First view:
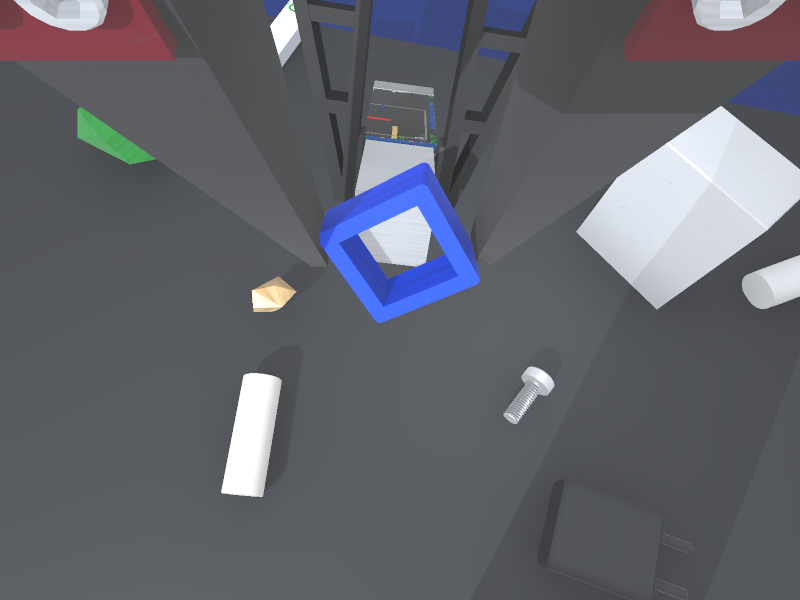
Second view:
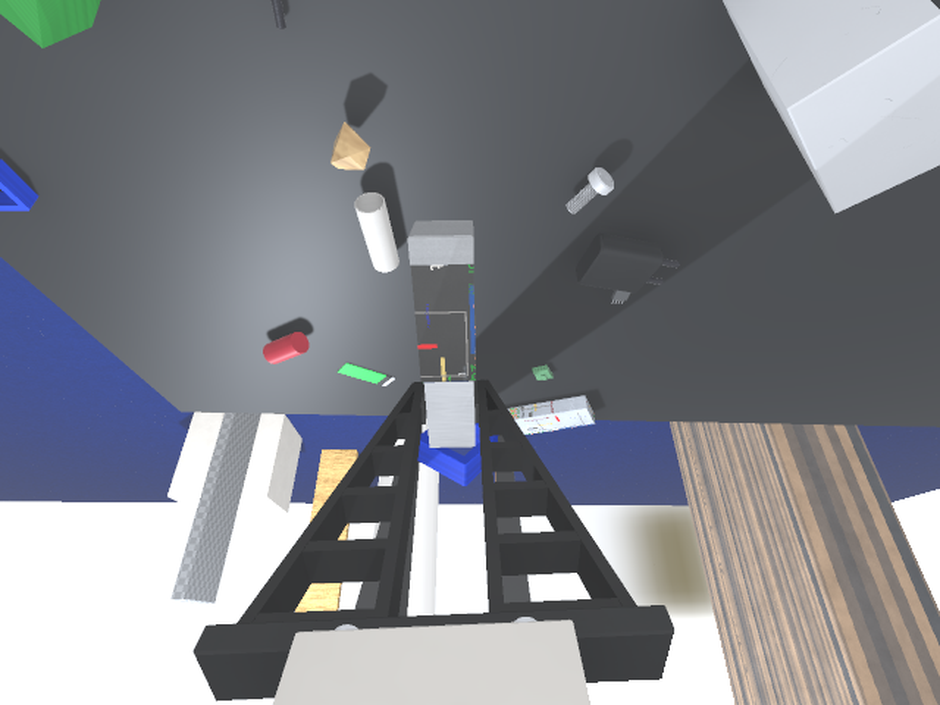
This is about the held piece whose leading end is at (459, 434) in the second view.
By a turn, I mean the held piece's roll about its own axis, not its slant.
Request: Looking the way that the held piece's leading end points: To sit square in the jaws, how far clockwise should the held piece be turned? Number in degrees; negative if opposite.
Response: 29
